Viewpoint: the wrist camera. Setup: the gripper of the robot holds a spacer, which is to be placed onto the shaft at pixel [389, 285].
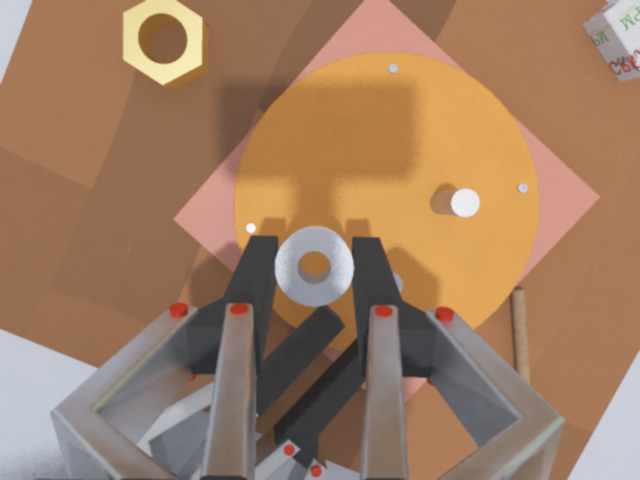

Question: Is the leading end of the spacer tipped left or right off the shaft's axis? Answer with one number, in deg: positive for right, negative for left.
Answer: -0.5

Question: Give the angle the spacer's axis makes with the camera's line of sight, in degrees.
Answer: 6.7

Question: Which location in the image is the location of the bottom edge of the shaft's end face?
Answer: [389, 298]

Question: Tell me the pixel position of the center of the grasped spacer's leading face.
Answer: [315, 260]

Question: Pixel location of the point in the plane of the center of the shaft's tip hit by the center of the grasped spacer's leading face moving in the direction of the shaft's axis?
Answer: [315, 258]

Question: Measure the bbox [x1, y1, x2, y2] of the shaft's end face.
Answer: [375, 271, 402, 298]

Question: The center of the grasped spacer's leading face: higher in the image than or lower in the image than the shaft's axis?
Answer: Higher

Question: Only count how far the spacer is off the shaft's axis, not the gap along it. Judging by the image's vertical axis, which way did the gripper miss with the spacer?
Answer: Up

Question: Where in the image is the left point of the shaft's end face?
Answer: [375, 285]

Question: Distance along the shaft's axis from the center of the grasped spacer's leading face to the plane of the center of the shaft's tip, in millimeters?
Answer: Hard to tell when looking along the axis: probably 0 to 16 mm. A side view would settle it.
